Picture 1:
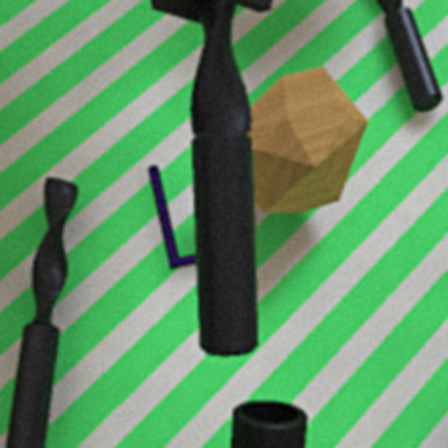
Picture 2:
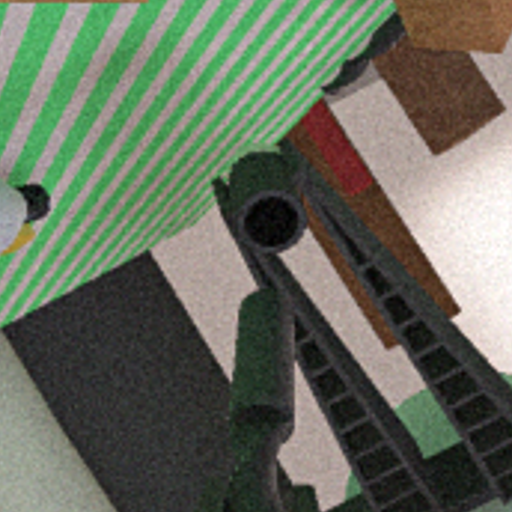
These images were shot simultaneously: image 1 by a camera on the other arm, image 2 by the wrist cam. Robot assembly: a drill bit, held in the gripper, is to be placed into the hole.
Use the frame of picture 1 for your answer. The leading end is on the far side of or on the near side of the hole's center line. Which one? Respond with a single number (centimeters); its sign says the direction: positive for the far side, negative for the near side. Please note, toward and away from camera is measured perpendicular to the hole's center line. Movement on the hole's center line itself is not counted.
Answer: -0.90

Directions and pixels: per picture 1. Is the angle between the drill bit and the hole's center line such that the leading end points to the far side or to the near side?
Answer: near side

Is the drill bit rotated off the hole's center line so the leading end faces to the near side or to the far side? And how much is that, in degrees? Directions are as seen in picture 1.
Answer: 3 degrees to the near side

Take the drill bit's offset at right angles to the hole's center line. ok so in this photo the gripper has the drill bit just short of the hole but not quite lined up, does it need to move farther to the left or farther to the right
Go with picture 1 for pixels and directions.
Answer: farther to the right

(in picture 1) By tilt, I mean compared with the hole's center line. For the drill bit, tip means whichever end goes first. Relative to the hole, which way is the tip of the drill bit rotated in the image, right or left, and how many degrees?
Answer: Right, 6 degrees

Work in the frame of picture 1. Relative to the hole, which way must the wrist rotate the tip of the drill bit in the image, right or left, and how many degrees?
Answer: Left, 6 degrees
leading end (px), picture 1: [229, 351]
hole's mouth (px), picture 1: [270, 412]
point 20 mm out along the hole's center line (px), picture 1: [278, 308]
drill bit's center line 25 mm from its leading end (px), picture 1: [224, 205]
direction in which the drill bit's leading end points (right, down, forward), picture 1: [0.03, 0.99, 0.10]
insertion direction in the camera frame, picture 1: [-0.07, 0.98, 0.16]
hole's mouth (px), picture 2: [271, 222]
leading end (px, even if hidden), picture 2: [266, 310]
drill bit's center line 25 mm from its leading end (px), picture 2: [263, 384]
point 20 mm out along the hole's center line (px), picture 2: [283, 267]
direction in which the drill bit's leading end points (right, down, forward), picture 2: [0.04, -0.39, 0.92]
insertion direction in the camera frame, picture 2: [-0.07, -0.39, 0.92]
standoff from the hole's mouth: 1.37 cm
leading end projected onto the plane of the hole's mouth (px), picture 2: [259, 277]
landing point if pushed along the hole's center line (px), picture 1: [224, 427]
